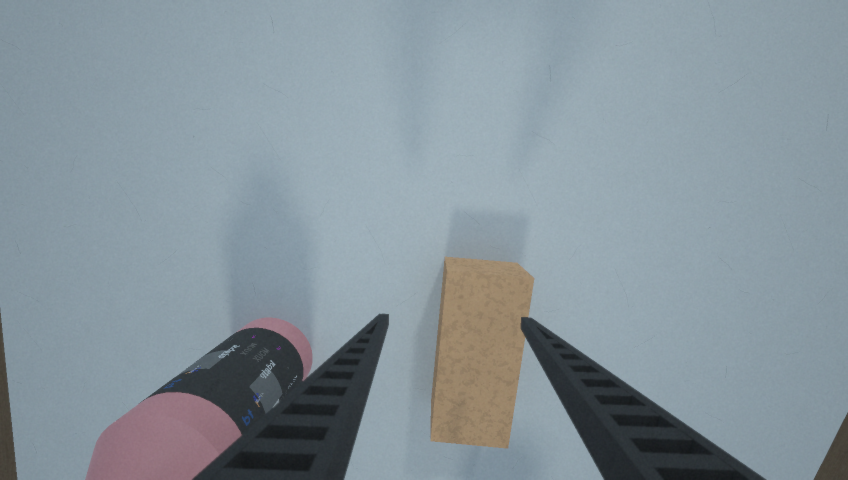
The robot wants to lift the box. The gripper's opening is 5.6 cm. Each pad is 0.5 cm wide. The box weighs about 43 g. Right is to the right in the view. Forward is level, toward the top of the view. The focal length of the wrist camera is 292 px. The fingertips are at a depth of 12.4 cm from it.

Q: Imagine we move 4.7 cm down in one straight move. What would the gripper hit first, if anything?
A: The box
